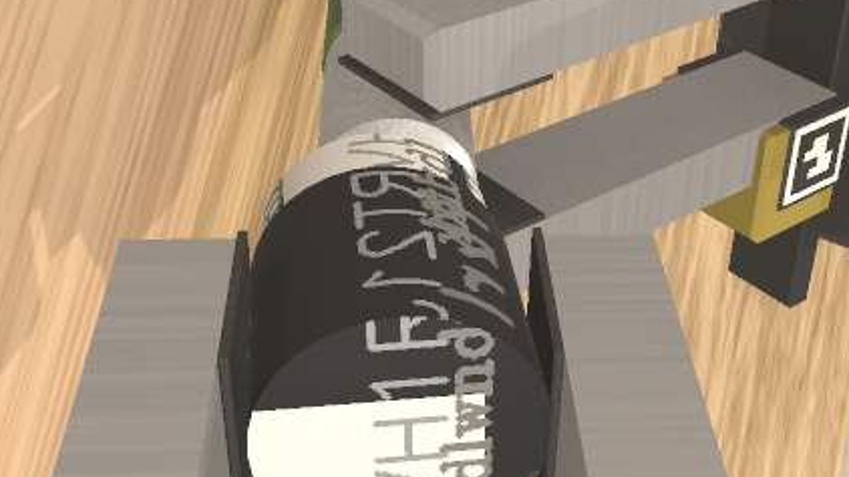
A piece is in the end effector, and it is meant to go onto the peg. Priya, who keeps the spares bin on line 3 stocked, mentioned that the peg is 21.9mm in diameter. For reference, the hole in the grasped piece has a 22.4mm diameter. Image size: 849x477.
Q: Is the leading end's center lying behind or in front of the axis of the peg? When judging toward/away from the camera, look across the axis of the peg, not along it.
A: In front
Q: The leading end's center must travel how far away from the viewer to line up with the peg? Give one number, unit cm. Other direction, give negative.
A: +0.7
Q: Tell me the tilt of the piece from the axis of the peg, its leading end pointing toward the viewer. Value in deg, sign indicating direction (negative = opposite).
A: -1
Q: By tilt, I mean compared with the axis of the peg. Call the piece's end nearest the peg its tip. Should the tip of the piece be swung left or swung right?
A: It should be swung right.
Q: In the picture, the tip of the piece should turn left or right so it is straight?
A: right
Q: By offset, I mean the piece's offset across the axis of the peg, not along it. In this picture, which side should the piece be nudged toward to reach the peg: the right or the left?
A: It should be nudged toward the right.
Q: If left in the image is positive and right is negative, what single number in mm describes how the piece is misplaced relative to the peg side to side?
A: +2 mm
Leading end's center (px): (375, 232)
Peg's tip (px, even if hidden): (396, 198)
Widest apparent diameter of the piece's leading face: 226 px
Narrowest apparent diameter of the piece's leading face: 190 px
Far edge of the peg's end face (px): (395, 254)
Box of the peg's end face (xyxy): [328, 140, 463, 254]
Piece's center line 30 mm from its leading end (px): (396, 393)
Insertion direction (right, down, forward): [-0.07, -0.57, 0.82]
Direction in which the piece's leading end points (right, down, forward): [-0.15, -0.56, 0.82]
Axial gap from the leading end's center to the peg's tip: 1.9 cm
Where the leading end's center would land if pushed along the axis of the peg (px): (377, 153)
